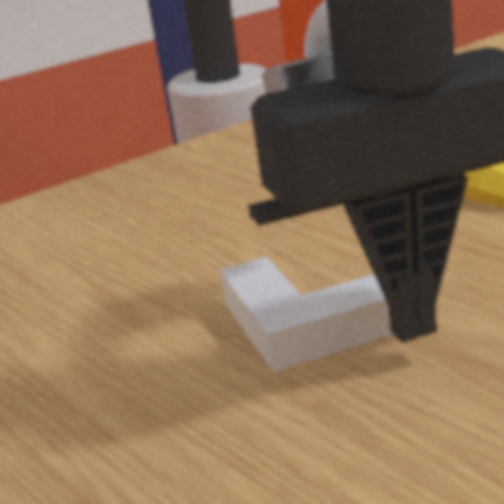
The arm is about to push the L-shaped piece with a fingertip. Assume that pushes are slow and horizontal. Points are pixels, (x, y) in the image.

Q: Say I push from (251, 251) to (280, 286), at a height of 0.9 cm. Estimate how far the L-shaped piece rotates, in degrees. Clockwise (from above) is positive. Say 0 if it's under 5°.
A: 0
